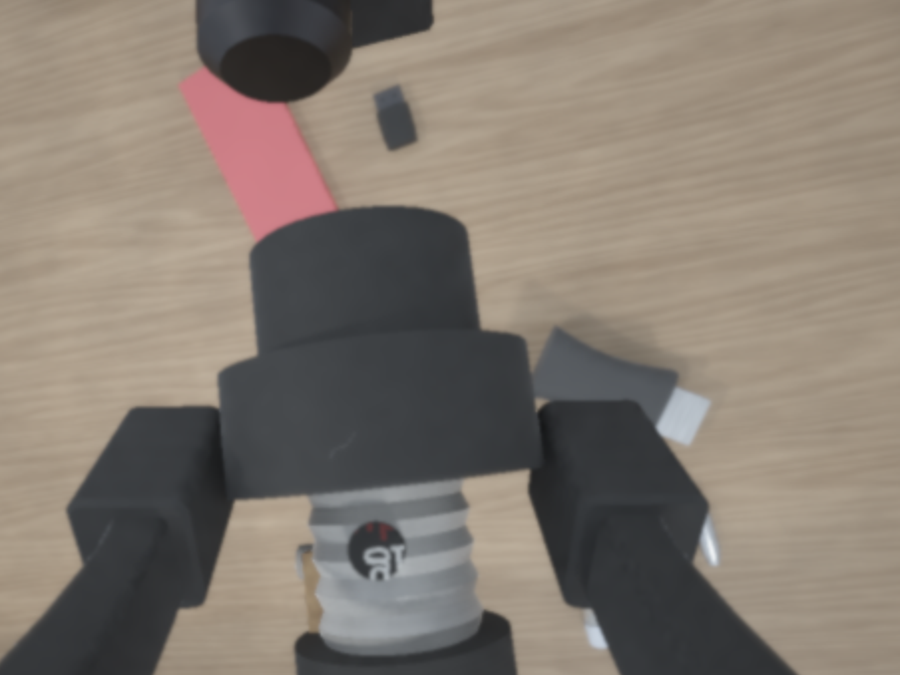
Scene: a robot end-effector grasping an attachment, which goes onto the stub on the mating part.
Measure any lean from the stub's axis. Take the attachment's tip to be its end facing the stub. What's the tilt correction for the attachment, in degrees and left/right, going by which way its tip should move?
3° right
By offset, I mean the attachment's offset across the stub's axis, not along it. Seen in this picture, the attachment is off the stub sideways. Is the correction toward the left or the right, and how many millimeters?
Toward the left, 6.7 mm
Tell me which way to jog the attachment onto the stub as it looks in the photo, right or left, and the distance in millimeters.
Left, 6.7 millimeters
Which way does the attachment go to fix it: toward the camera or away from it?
Toward the camera, 12.7 mm.
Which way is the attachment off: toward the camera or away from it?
Away from the camera, 12.7 mm.
